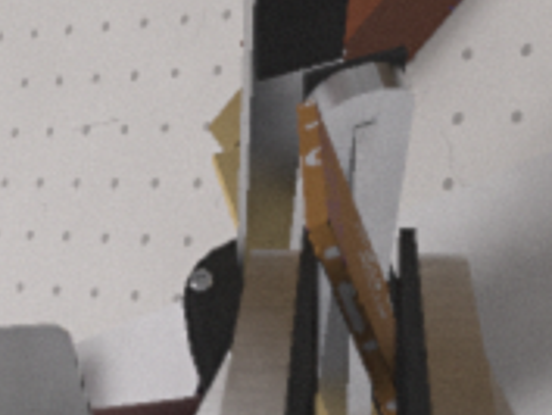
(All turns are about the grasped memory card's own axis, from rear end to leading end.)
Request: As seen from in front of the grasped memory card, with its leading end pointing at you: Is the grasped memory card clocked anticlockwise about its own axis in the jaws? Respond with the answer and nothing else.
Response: No

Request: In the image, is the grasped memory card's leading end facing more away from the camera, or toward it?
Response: Away
